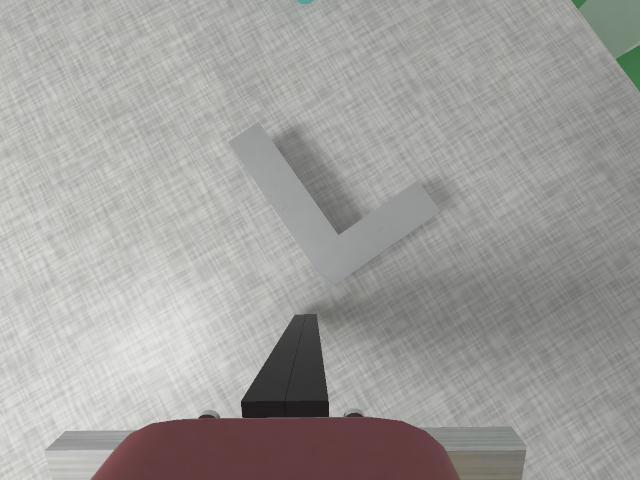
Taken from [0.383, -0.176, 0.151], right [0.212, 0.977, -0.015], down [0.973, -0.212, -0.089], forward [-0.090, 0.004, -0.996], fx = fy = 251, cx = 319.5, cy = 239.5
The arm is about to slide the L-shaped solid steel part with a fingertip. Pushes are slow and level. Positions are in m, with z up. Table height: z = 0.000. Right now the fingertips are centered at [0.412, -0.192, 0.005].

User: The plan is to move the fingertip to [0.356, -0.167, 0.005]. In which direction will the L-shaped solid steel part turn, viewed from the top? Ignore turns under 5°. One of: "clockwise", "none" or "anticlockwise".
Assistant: anticlockwise

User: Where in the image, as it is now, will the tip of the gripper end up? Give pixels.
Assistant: [328, 214]

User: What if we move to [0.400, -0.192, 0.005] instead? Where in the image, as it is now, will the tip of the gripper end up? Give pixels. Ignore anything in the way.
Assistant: [301, 296]

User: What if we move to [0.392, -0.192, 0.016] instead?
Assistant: [297, 286]
